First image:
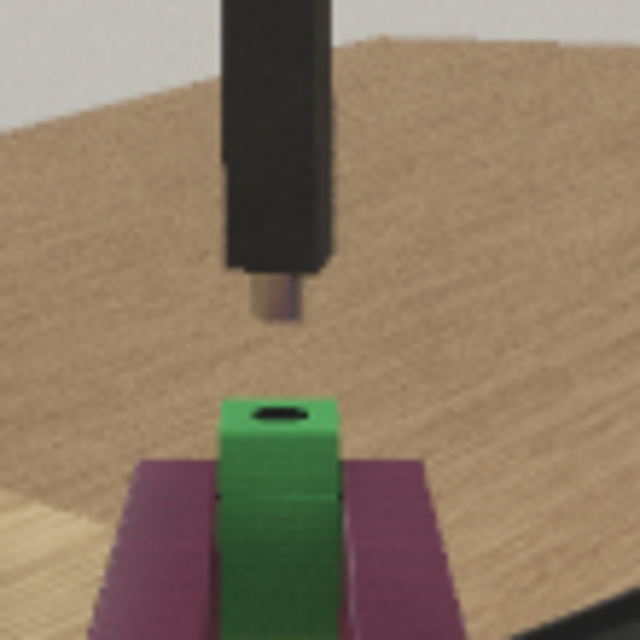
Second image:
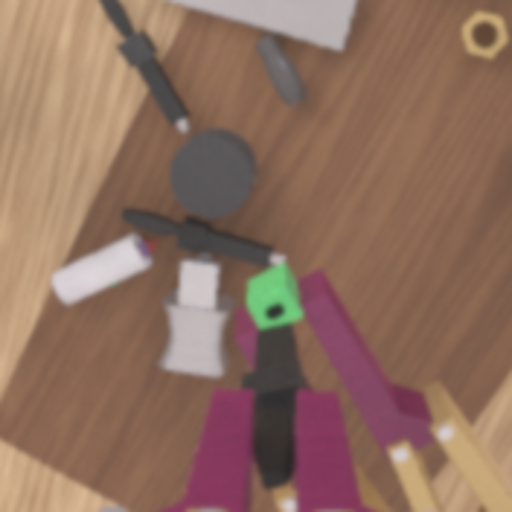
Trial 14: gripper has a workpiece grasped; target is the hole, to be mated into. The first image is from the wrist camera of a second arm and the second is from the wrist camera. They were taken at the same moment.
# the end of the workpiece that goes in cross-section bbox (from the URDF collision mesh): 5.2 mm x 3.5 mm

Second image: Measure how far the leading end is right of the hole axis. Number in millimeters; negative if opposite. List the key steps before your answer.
Leading end at [278, 330], hole at [274, 311]
Gap along the axis ≈ 10.9 mm
Pushed straight in, it lands at [278, 317]
Its miss has a component of 3.4 px right
Scale that way ≈ 3.59 px/mm
Offset = 3.4 / 3.59 = 0.9 mm
So: 0.9
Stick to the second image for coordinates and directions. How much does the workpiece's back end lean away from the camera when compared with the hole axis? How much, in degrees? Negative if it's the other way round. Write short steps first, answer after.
Leading end at [278, 330]
50 mm back along its center line: [275, 409]
If it were straight, that would be at [277, 409]
The difference has a component of 0.3 px farther from the camera
At about 4.07 px/mm, that's 0.3 / 4.07 = 0.1 mm
Its back end leans asin(0.1 / 50) = 0° that way
So: 0
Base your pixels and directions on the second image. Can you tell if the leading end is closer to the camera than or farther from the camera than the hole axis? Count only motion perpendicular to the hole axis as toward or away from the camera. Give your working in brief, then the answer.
The second image: leading end at [278, 330], hole at [274, 311]
The first image: leading end at [279, 318], hole at [279, 414]
Let g be the gap along the axis, d the offset away from the second image's camera, and s the offset to the right in the second image
s ≈ 0.9 mm
In the second image it looks 5.1 mm out along the axis: 0.33 g + 0.94 d = 5.1
In the first image it looks 9.6 mm out along the axis: 0.94 g - 0.3 d - 0.16 s = 9.6
Solving: g = 10.9 mm, d = 1.6 mm
So: Farther
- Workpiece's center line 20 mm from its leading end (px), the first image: [278, 122]
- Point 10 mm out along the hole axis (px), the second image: [274, 323]
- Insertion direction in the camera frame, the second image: [0.01, -0.25, 0.97]
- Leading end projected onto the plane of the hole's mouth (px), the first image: [279, 420]
